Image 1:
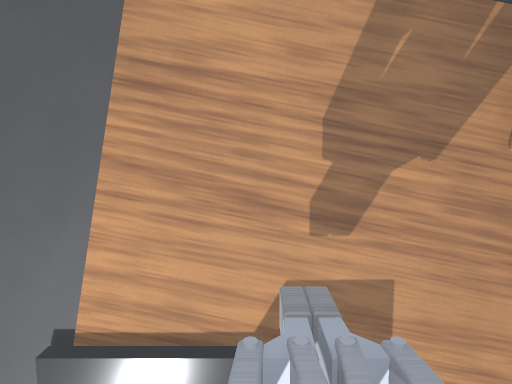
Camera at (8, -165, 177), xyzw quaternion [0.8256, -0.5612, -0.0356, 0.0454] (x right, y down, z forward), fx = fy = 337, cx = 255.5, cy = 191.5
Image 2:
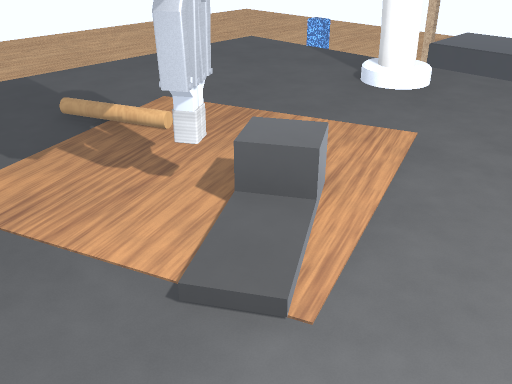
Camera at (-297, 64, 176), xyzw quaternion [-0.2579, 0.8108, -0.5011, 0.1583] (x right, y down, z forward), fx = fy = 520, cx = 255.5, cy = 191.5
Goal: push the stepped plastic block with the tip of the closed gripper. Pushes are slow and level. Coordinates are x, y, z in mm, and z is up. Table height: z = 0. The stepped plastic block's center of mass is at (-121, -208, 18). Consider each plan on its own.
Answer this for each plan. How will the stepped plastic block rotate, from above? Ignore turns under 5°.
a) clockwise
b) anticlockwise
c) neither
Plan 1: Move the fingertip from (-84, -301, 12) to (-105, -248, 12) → c
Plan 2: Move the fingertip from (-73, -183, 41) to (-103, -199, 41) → c
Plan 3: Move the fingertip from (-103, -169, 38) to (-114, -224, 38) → a
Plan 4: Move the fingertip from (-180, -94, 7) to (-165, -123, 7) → c
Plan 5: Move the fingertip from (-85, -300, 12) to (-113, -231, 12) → c
